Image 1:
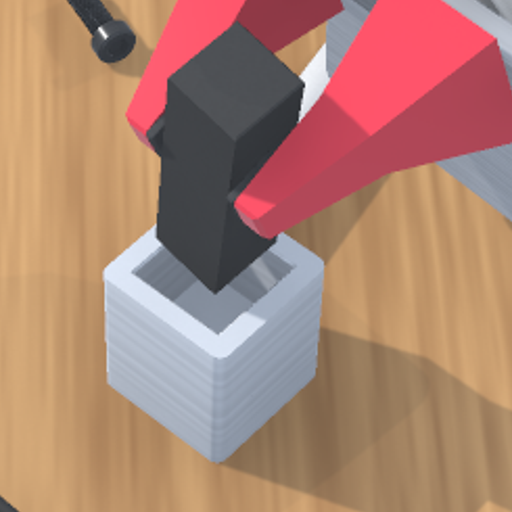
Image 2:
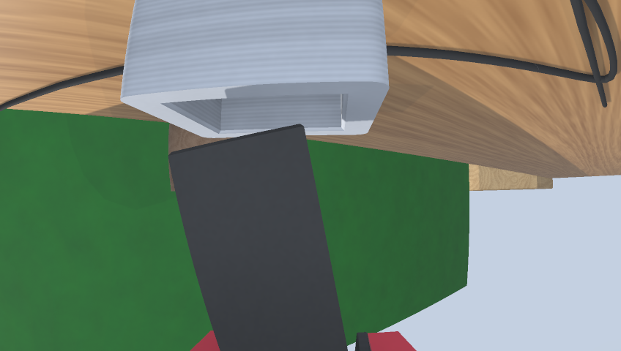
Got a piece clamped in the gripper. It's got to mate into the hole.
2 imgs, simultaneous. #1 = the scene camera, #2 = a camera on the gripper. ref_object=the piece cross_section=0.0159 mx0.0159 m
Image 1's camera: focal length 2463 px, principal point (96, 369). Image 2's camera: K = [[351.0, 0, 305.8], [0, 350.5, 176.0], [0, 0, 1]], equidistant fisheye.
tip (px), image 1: (215, 240)
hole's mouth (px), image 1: (214, 268)
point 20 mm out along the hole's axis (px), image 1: (215, 199)
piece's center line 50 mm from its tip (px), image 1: (232, 110)
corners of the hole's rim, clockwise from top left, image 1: (133, 272), (209, 207), (294, 265), (218, 333)
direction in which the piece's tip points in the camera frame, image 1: [-0.01, 0.39, 0.92]
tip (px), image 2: (245, 139)
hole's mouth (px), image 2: (267, 118)
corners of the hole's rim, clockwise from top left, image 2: (165, 104), (343, 95), (341, 130), (220, 133)
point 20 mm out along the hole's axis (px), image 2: (267, 260)
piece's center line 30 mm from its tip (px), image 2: (291, 342)
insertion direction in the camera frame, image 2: [0.00, -1.00, 0.05]
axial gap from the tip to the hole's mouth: 3.5 mm
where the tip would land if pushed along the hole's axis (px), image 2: (245, 113)
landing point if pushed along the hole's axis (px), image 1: (215, 252)
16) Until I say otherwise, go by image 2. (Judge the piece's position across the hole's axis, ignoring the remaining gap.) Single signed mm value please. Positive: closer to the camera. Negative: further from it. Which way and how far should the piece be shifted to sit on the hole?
-2.4
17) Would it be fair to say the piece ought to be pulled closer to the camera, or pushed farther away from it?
pushed
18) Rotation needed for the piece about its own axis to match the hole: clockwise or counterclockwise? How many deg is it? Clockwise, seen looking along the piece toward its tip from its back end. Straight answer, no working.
counterclockwise, 3.9 degrees
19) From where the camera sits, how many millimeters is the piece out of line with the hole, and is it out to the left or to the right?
3.0 mm, to the left
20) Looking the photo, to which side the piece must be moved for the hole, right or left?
Right
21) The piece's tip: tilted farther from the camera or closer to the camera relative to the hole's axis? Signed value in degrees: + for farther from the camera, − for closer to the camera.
-5.7
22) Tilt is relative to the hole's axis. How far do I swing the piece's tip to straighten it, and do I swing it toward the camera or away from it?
5.7°, away from the camera
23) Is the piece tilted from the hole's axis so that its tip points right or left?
left
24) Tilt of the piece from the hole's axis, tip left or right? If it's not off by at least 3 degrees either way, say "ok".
left
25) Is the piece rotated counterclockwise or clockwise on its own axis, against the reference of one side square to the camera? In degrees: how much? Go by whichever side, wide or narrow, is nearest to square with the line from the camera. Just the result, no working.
counterclockwise, 9.7 degrees
